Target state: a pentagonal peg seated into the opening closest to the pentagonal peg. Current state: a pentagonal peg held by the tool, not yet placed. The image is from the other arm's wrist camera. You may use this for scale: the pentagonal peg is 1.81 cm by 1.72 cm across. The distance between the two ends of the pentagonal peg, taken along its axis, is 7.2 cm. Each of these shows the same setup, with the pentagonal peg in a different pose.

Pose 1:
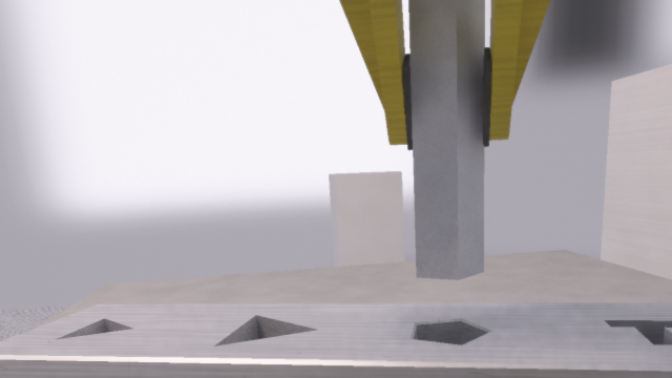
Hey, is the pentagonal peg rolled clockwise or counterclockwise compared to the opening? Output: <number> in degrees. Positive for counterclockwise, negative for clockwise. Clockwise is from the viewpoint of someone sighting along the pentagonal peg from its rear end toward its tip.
0
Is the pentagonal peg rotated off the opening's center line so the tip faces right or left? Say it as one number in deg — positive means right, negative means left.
0
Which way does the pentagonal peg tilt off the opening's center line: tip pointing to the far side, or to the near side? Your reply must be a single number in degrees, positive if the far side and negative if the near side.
0
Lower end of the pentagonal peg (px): [447, 272]

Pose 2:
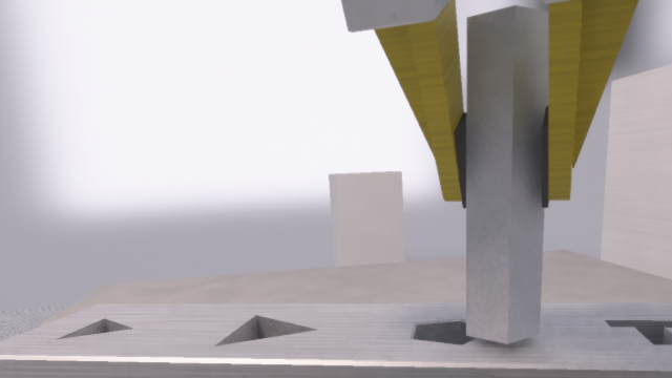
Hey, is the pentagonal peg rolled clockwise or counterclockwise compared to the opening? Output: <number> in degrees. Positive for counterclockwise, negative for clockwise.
-13
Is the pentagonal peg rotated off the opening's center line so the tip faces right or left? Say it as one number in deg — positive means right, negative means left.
0
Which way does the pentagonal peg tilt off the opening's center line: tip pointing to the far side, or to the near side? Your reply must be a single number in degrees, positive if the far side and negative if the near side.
0
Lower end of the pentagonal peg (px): [500, 330]

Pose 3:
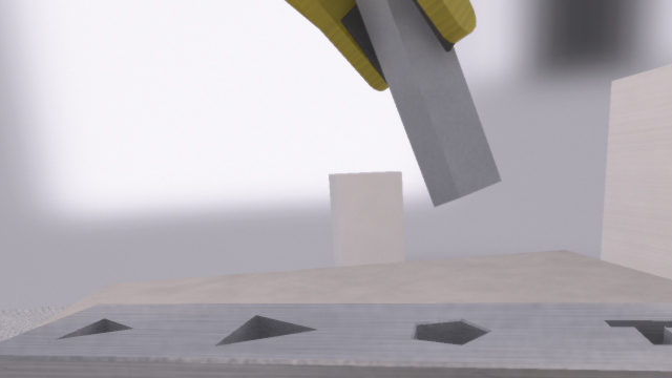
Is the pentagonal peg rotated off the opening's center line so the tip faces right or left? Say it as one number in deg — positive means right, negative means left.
20
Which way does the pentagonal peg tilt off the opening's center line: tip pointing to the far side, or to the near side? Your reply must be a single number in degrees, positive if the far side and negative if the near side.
-2
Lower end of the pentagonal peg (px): [469, 193]

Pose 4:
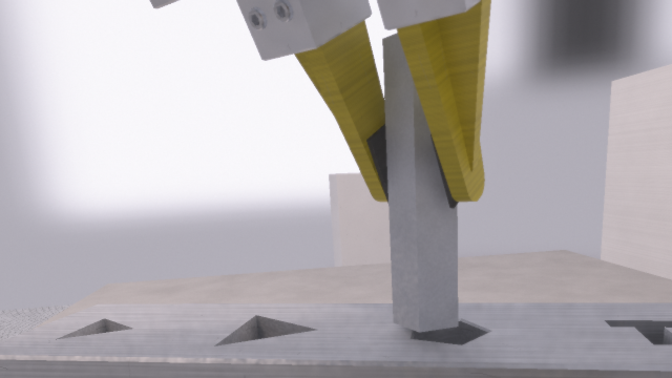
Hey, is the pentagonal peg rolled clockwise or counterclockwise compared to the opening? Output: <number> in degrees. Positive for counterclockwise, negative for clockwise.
-28
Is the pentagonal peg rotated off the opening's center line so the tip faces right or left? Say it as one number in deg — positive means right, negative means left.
0
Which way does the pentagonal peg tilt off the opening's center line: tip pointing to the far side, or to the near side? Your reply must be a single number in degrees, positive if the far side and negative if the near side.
0
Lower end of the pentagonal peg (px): [427, 321]

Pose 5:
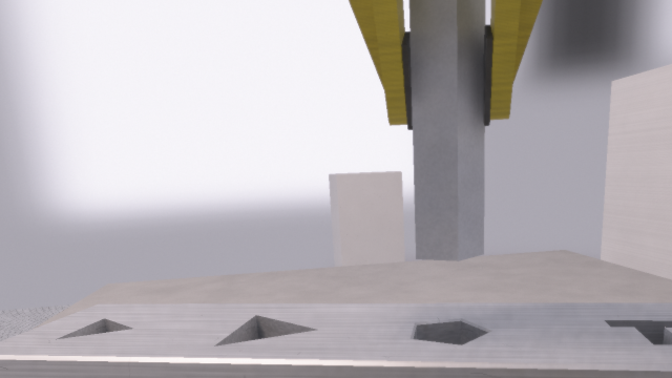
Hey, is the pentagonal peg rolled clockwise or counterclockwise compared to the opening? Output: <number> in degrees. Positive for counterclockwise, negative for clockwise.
0
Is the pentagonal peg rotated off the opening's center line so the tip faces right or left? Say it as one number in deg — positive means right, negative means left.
0
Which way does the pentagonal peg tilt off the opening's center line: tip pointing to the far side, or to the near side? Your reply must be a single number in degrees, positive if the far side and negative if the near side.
0
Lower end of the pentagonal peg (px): [447, 255]

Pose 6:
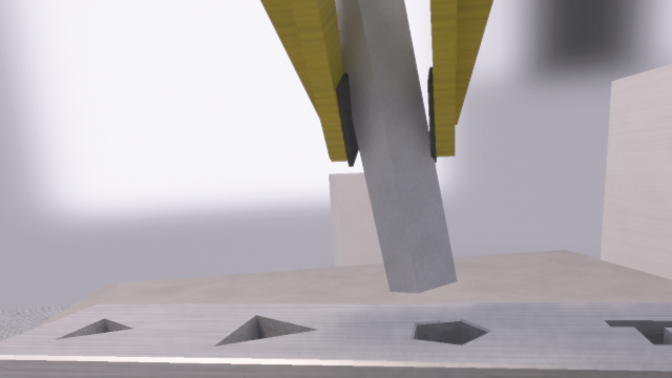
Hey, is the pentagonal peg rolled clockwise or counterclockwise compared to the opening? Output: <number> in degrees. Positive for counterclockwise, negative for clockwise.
-23
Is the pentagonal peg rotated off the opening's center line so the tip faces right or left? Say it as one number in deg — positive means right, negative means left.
10
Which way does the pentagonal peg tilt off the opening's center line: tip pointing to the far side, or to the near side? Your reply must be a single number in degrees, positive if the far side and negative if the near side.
0
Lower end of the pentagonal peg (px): [424, 283]

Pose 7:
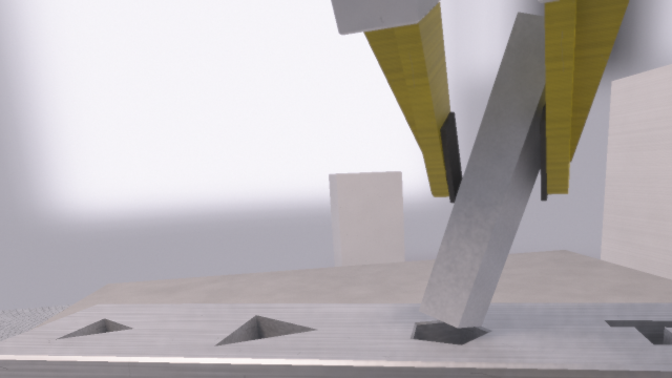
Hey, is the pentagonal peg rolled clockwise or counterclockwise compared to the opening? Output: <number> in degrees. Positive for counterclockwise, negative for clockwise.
-1
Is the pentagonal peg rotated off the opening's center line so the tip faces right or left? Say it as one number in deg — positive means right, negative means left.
-19
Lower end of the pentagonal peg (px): [447, 314]
